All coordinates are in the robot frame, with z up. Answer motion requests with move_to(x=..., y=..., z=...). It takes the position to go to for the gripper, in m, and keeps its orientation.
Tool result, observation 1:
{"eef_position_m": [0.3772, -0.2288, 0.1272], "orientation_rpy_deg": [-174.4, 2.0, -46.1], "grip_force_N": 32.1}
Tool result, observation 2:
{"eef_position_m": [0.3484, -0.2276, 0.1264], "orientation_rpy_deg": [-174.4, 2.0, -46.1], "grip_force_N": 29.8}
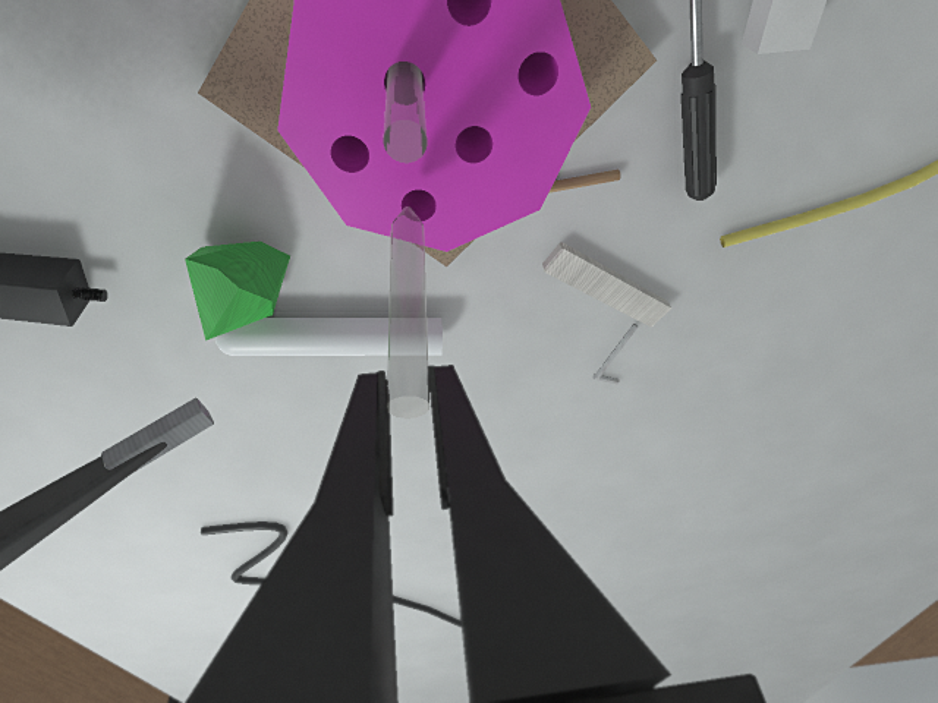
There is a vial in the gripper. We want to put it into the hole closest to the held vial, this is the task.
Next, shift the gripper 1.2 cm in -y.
move_to(x=0.3484, y=-0.2396, z=0.1264)
